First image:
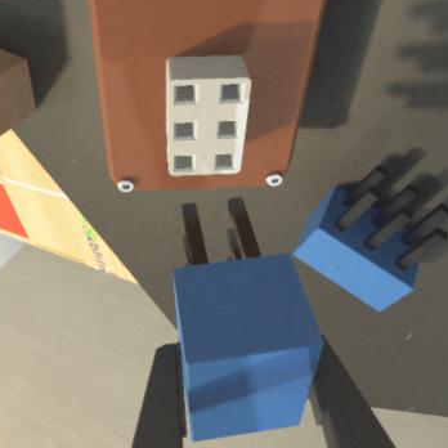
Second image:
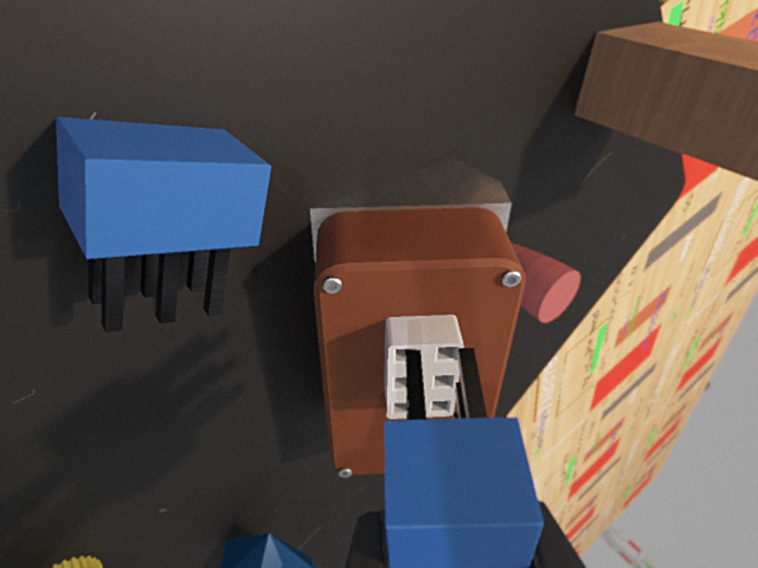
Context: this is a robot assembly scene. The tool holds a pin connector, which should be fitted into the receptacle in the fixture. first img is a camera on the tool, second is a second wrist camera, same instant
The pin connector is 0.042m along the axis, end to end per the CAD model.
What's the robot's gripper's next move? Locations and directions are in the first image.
Swing the pin connector's tail end 4° left, pivoting on its tip. Twist it 3° clockwise, as seen from its tail end. Shift the pin connector 3.5 mm right and 21.0 mm toward the camera. Then push it straight in.
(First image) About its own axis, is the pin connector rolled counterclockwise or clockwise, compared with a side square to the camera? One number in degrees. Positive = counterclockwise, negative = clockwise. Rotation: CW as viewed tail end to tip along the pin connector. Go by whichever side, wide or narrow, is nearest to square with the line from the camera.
-9
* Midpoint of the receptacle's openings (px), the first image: [207, 130]
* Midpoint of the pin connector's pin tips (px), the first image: [211, 235]
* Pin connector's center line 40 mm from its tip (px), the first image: [247, 386]
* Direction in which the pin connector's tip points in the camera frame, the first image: [-0.12, -0.61, 0.78]
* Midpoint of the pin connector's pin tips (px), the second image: [437, 387]
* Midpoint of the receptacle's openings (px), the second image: [423, 383]
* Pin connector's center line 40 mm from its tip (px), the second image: [457, 559]
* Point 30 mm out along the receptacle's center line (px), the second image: [438, 475]
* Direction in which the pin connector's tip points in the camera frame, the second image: [0.00, -0.64, 0.77]
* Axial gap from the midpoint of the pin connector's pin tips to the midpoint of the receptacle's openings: 19.3 mm
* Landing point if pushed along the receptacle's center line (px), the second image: [427, 332]
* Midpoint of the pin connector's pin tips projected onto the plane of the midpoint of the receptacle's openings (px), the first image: [204, 185]
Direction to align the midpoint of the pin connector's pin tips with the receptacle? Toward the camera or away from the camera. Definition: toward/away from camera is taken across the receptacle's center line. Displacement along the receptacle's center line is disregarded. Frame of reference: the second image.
Away
